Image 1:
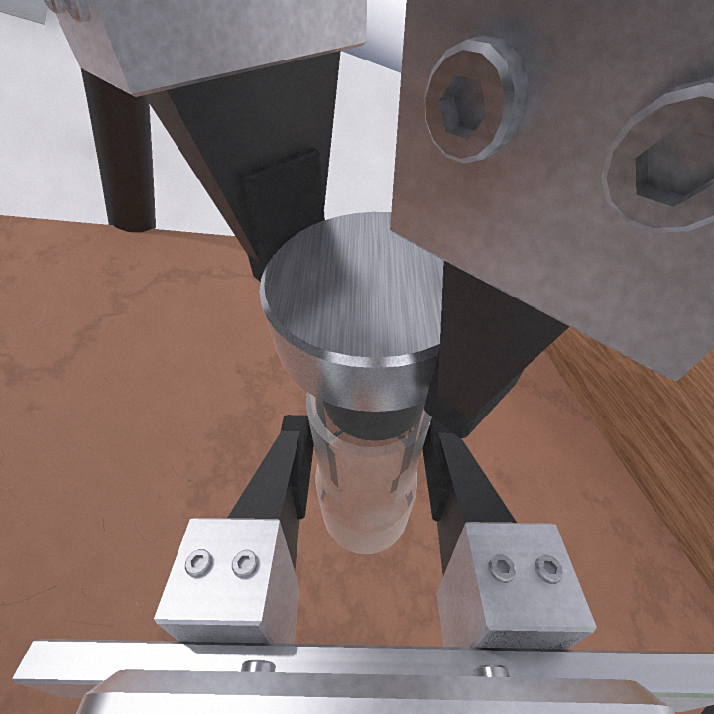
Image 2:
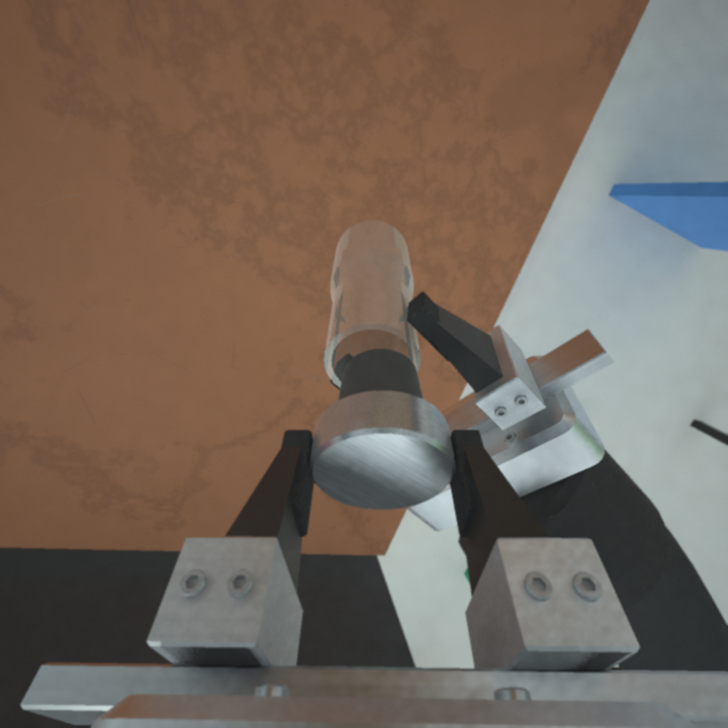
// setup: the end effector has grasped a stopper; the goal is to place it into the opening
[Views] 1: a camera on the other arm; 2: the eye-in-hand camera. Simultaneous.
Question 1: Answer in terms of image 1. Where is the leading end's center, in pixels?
(374, 393)
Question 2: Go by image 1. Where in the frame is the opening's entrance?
(369, 397)
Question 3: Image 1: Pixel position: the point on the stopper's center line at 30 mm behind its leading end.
(374, 305)
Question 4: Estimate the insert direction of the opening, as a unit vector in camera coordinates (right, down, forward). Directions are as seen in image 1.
[0.00, 0.64, 0.77]
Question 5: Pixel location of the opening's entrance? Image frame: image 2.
(372, 363)
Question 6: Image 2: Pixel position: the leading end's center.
(379, 377)
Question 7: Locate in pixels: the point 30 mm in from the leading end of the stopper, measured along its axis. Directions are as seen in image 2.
(381, 451)
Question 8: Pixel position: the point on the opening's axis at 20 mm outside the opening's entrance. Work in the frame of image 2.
(372, 404)
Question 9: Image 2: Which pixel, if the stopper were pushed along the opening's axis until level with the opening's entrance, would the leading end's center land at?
(379, 366)
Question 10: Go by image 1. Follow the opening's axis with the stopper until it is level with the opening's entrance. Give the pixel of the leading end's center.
(373, 406)
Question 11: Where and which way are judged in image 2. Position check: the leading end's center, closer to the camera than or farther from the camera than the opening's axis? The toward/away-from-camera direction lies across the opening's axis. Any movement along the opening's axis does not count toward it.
farther
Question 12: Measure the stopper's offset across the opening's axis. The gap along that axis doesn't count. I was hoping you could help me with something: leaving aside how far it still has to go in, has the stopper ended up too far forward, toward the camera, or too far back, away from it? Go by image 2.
back
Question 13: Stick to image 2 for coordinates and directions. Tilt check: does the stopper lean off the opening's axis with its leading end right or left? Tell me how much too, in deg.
0°
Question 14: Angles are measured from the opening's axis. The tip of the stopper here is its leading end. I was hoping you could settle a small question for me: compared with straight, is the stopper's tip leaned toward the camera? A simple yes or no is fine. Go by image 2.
Yes
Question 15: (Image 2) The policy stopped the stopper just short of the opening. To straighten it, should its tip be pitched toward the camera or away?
Its tip should be pitched away from the camera.
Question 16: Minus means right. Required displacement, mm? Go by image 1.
1.1 mm
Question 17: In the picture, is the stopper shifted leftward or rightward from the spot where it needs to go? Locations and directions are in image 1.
It's shifted rightward.
